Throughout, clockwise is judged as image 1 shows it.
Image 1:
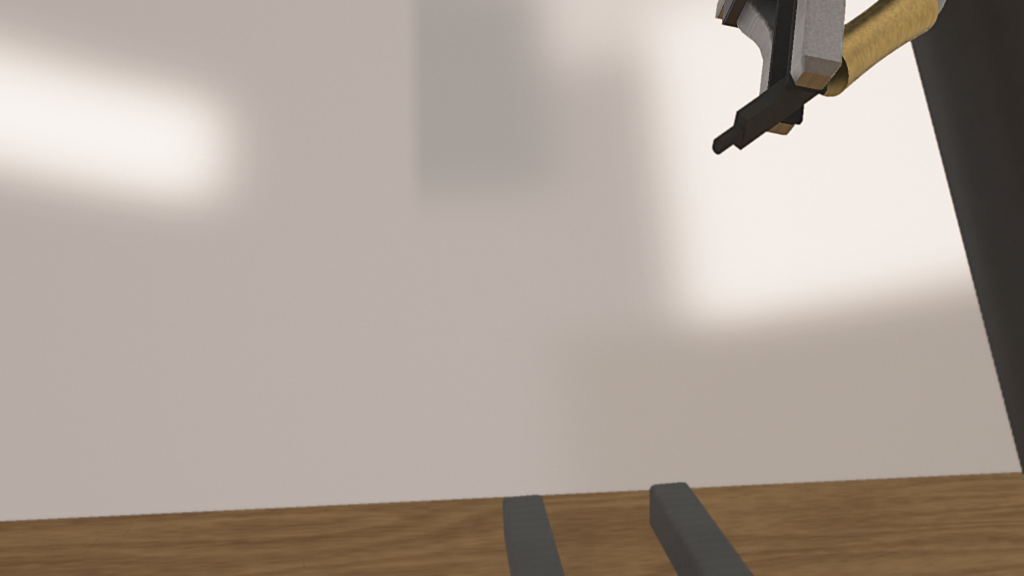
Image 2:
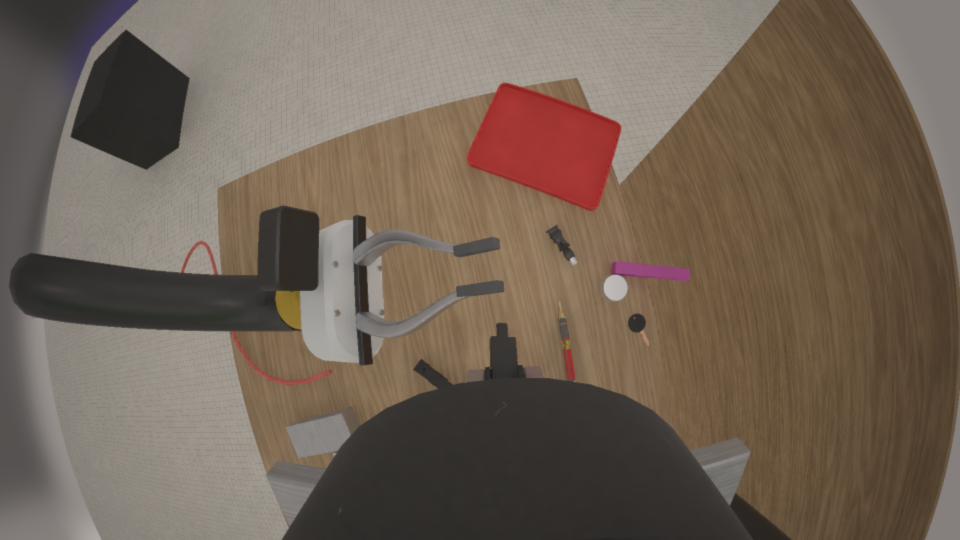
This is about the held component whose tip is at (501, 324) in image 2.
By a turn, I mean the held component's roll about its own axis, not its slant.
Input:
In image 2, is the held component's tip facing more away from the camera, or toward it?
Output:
away
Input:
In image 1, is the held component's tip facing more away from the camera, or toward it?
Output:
toward
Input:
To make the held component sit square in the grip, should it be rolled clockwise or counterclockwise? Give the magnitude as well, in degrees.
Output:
clockwise, 14°
